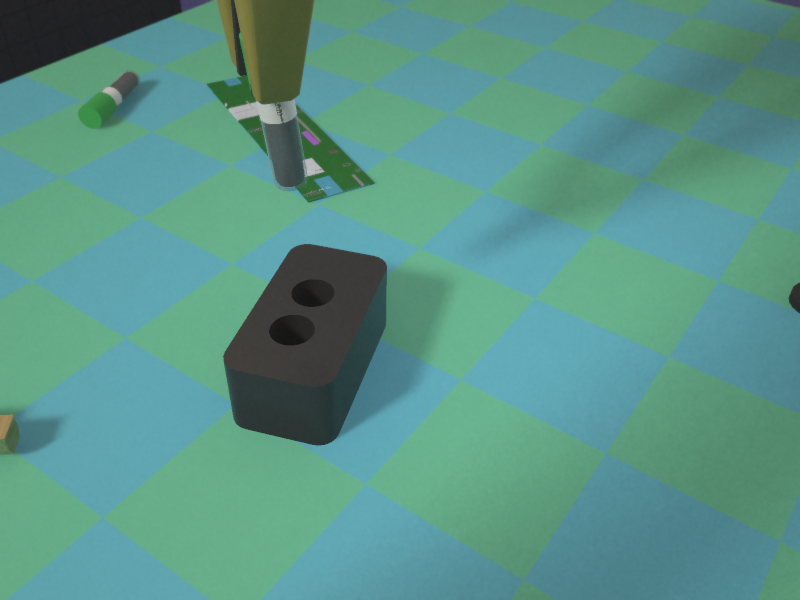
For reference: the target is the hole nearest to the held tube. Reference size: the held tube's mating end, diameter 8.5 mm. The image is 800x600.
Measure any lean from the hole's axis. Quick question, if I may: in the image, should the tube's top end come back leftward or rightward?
It should come back 5° rightward.

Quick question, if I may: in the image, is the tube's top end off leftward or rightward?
It is off 5° leftward.

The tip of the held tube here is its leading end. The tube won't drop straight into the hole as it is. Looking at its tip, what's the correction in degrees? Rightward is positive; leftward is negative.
-5°

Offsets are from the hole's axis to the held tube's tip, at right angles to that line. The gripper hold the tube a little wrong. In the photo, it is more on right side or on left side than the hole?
Left side
